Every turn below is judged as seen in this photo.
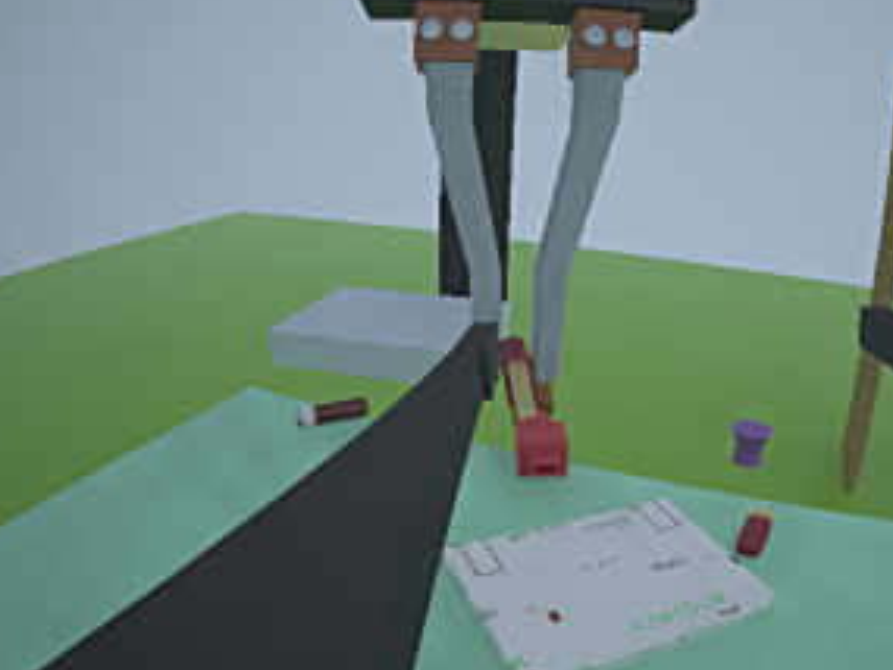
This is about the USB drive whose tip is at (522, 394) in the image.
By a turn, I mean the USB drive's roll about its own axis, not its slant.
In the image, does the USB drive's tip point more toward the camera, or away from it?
Toward
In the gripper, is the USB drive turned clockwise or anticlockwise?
Anticlockwise
